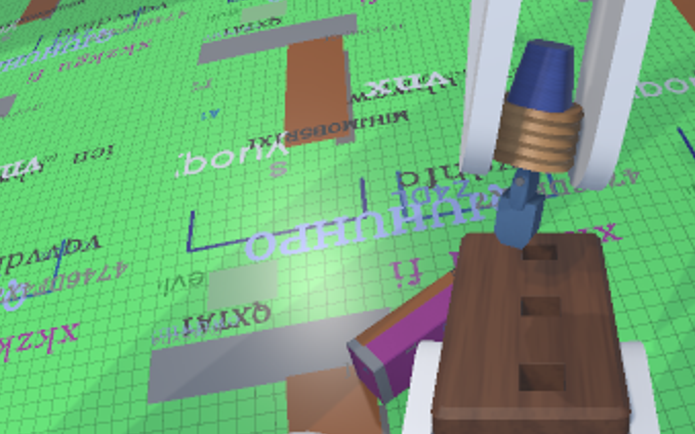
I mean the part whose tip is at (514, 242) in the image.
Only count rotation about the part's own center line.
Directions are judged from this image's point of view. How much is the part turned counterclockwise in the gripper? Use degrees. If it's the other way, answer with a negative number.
-20.8
